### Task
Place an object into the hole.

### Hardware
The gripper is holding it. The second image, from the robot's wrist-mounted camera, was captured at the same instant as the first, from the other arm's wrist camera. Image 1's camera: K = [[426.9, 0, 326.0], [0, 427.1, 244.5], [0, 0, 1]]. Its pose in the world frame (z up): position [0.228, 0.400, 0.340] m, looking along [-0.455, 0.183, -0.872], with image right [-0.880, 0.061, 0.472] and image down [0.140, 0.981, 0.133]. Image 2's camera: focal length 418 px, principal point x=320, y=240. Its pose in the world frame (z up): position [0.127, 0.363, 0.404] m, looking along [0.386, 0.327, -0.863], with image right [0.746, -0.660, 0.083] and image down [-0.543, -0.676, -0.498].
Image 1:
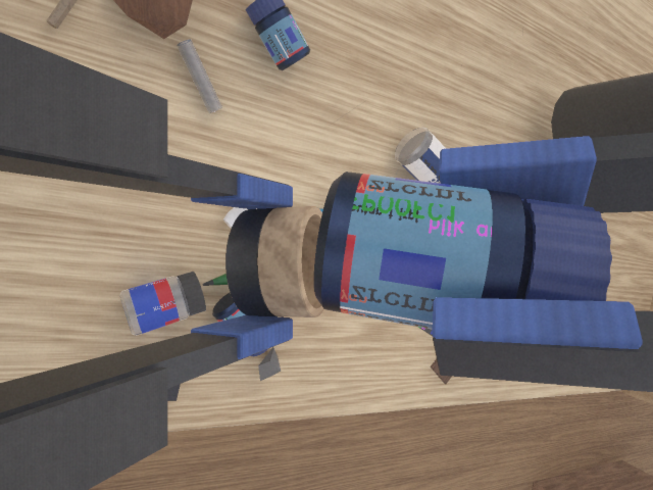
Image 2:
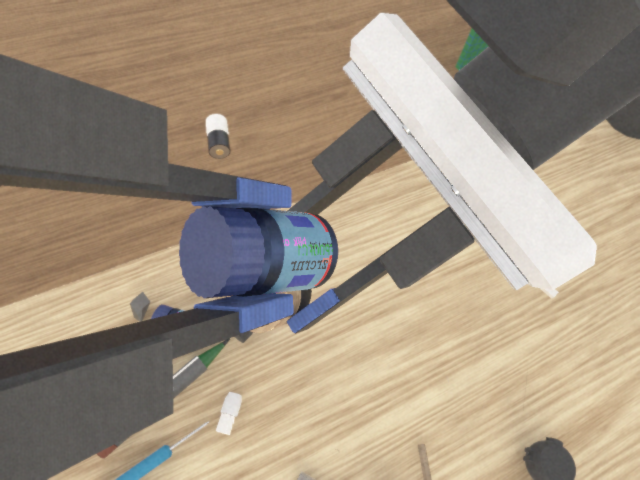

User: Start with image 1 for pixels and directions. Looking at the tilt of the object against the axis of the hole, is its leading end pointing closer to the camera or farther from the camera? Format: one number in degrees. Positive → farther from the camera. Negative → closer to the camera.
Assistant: -8
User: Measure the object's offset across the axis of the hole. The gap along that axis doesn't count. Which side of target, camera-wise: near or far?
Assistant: Near.
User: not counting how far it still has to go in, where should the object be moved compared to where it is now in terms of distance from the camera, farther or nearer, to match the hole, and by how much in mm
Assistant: farther, 47.5 mm
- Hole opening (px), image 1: x=317, y=261
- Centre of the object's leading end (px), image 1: x=327, y=239
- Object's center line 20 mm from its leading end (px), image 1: x=422, y=254
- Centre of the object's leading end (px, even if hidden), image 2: x=311, y=250
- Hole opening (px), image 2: x=254, y=295
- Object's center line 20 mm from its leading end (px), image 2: x=274, y=251
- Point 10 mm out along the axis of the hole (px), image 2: x=241, y=298
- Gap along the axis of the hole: 17.5 mm
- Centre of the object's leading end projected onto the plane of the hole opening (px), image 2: x=331, y=247
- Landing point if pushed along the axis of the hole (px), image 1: x=253, y=241
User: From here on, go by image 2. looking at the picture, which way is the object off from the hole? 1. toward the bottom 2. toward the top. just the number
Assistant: 2
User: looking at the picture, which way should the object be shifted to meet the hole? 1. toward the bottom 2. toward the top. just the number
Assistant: 1
